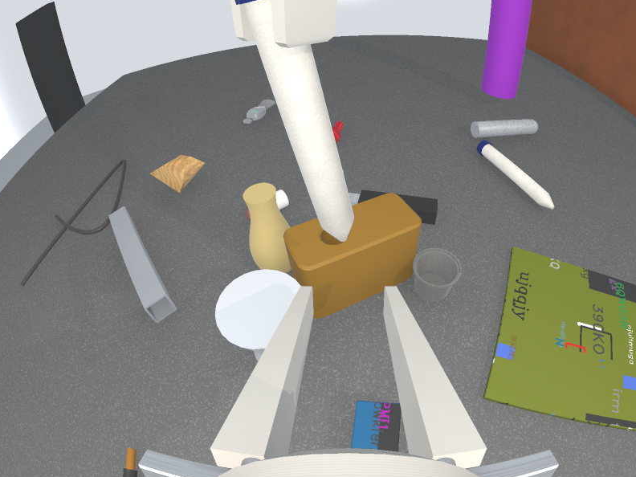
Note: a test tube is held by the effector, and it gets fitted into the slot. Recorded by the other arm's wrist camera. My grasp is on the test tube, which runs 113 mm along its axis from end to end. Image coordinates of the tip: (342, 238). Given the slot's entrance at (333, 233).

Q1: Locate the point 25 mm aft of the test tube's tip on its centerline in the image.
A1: (331, 200)
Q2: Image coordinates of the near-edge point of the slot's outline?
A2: (334, 243)
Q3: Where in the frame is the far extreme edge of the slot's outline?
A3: (333, 224)
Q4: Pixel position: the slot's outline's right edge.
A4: (347, 232)
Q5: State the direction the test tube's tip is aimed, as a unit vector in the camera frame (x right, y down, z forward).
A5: [0.18, 0.65, 0.74]
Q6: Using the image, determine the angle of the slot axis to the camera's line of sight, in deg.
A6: 45
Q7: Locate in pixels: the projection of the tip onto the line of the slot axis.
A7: (330, 197)
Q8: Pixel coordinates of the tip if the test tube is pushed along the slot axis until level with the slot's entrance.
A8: (345, 274)
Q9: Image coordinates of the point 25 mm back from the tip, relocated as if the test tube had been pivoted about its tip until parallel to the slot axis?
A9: (340, 195)
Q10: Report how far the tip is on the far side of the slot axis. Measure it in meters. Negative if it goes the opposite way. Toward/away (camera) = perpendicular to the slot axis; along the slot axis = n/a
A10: -0.031
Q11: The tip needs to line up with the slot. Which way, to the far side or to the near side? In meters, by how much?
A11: 0.031 m to the far side
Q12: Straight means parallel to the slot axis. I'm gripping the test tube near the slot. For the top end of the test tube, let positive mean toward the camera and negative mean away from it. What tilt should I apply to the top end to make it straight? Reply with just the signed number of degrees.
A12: -4
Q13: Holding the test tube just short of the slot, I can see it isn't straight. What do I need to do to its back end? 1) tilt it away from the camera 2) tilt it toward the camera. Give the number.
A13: 1
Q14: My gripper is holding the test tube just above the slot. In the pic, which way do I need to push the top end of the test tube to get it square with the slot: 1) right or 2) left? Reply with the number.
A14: 1
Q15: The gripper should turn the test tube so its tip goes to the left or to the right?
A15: So the tip goes to the left.
